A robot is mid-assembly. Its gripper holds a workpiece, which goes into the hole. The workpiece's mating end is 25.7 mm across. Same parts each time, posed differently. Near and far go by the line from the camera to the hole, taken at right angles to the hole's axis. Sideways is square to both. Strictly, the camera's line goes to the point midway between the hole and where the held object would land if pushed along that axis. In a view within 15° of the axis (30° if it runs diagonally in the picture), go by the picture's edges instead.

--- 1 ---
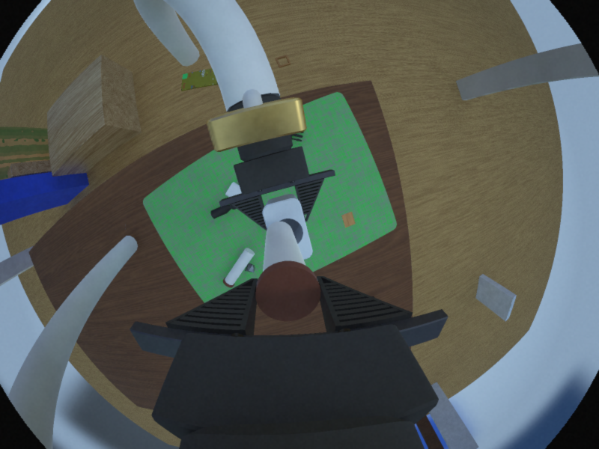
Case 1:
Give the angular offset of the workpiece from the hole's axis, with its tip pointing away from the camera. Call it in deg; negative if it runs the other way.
0
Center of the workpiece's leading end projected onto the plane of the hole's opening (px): [279, 233]

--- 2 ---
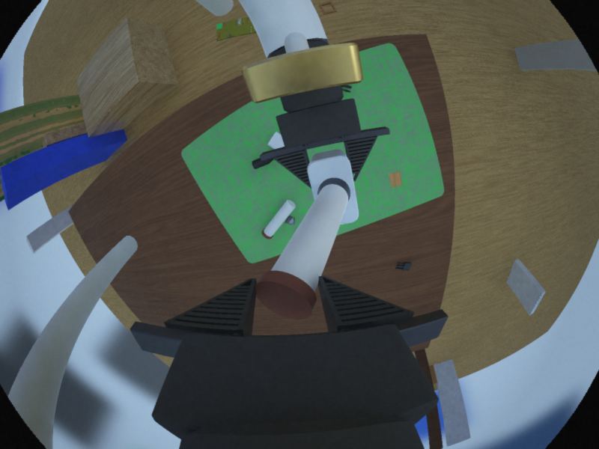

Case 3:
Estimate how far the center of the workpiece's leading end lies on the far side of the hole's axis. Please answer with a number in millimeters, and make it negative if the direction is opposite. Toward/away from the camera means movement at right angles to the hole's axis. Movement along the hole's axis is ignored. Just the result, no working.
2.0

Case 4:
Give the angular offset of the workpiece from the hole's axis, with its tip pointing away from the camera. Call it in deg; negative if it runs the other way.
-8
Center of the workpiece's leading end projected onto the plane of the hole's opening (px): [333, 195]

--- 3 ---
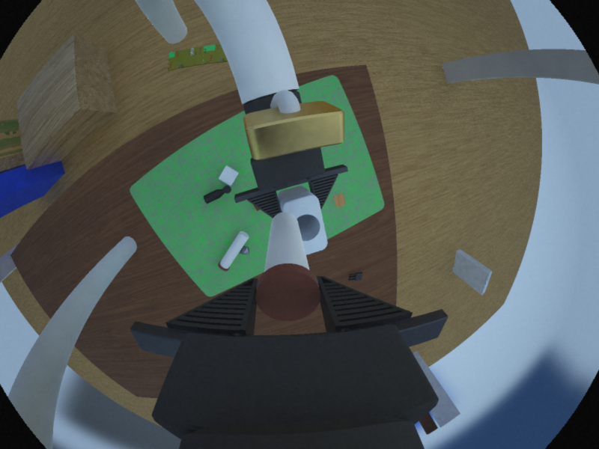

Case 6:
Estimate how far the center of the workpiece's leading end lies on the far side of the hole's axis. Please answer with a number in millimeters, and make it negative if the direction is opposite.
-17.8

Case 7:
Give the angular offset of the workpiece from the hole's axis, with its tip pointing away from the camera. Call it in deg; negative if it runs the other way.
5
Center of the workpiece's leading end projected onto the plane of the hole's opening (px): [283, 221]

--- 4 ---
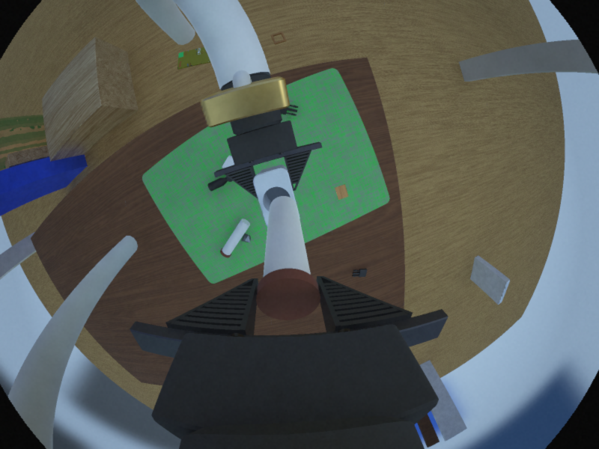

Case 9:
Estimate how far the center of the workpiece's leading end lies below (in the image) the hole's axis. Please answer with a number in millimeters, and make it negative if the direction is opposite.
0.9

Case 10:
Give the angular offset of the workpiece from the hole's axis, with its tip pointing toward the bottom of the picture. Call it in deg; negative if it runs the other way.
-8
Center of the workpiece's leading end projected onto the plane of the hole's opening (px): [283, 201]

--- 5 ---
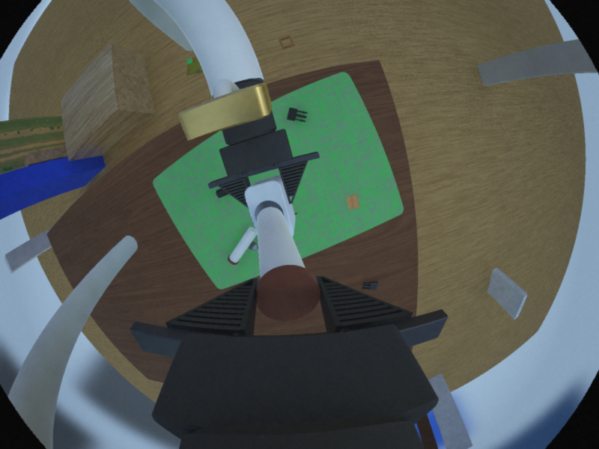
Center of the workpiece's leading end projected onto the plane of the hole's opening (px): [272, 215]

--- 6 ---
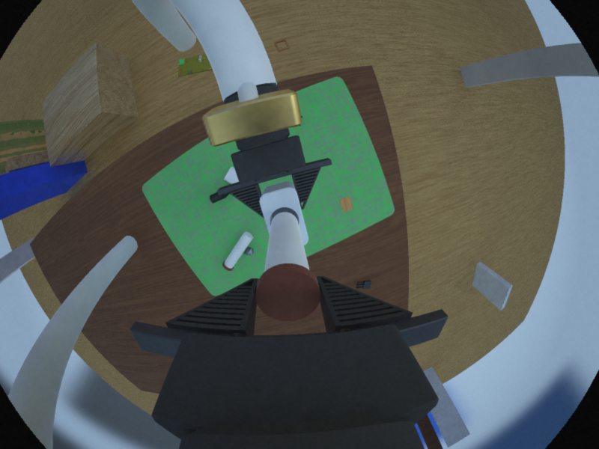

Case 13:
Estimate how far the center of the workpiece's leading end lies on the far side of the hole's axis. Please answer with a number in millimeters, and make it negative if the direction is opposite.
0.0

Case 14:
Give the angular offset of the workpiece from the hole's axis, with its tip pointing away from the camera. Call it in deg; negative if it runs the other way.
0
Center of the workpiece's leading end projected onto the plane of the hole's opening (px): [284, 221]

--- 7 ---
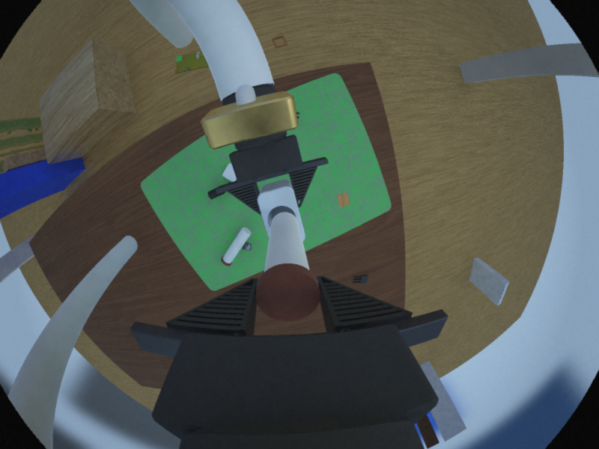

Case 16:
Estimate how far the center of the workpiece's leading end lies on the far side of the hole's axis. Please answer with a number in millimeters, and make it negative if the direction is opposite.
-0.2

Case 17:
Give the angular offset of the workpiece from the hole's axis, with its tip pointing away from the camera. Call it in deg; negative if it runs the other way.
2
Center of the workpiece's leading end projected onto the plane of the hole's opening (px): [284, 219]

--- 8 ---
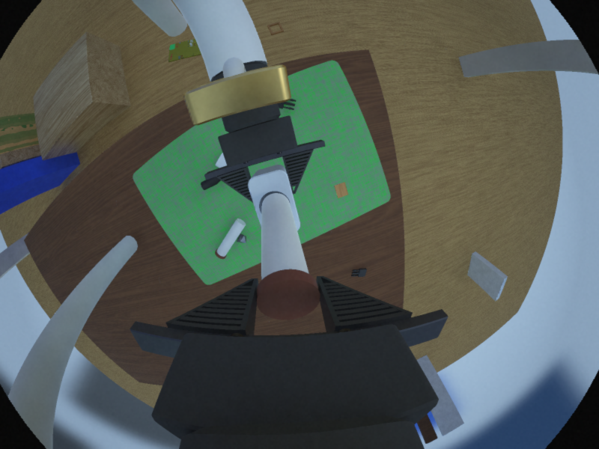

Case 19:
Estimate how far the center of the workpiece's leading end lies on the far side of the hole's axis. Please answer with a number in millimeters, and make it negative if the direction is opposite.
-1.9

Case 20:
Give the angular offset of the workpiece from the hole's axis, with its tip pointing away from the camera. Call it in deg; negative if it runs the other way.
-8
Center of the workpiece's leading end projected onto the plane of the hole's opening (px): [275, 204]
